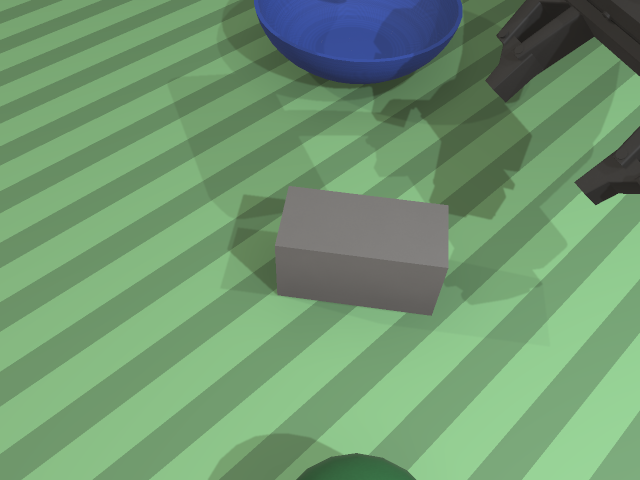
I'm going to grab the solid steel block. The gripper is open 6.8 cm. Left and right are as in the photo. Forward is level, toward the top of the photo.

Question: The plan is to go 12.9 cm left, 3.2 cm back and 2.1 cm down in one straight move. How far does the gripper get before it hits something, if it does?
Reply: All the way
